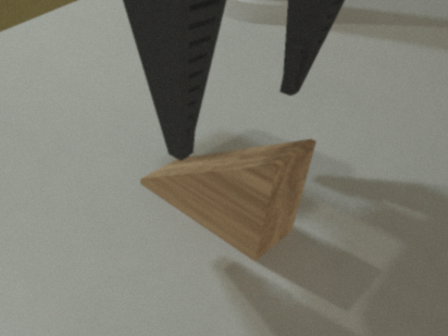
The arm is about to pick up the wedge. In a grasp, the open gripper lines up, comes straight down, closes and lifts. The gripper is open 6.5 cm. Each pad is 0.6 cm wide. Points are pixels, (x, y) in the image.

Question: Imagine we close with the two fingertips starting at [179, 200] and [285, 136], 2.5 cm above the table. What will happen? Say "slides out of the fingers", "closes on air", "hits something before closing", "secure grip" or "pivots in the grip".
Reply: secure grip
